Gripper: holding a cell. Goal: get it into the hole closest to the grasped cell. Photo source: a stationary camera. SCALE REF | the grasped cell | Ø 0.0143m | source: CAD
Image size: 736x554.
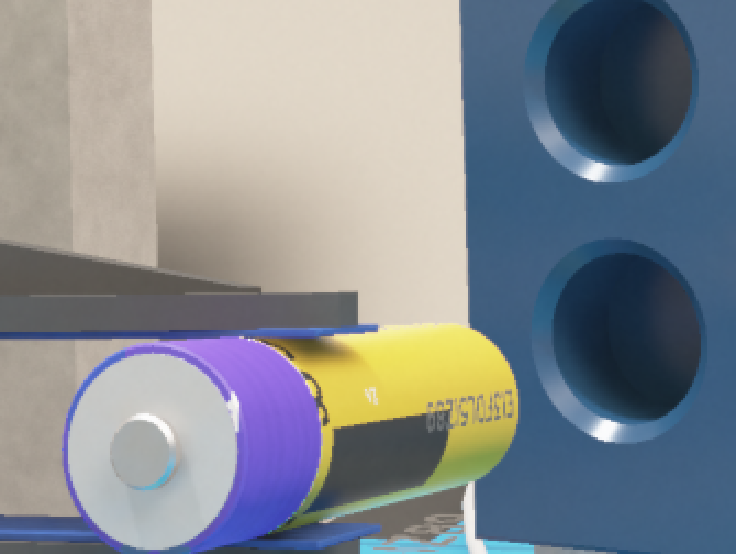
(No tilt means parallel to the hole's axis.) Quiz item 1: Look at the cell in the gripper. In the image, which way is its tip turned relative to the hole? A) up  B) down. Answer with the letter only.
B

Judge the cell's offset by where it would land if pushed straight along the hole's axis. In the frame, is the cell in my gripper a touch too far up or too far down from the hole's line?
down

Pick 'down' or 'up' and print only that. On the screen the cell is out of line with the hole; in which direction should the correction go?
up

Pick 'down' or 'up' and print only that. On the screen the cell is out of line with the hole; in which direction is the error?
down

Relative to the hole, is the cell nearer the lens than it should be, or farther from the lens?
Farther

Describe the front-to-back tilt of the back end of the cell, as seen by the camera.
Leaning toward the camera
